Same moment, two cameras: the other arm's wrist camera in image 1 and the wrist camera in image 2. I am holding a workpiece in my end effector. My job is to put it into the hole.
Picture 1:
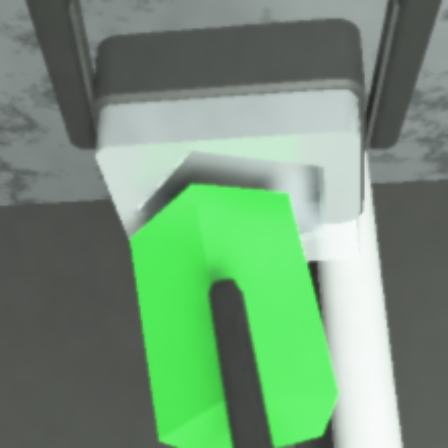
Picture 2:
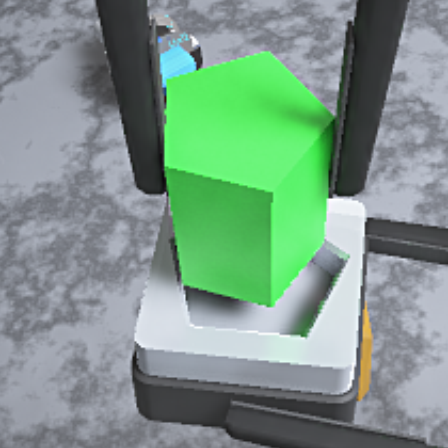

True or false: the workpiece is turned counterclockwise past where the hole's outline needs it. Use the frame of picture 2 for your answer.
False
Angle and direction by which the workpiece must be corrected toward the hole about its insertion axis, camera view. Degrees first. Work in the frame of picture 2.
10° counterclockwise
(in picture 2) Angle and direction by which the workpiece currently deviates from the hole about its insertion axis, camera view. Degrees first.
10° clockwise
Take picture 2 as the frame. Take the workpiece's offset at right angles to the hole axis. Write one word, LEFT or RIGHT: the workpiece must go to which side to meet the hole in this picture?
RIGHT
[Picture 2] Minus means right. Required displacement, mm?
-2.0 mm
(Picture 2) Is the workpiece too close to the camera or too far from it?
Too far
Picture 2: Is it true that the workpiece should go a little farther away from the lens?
No
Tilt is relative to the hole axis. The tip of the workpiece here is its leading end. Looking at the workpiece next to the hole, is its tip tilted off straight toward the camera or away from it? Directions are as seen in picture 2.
Its tip is tilted off away from the camera.
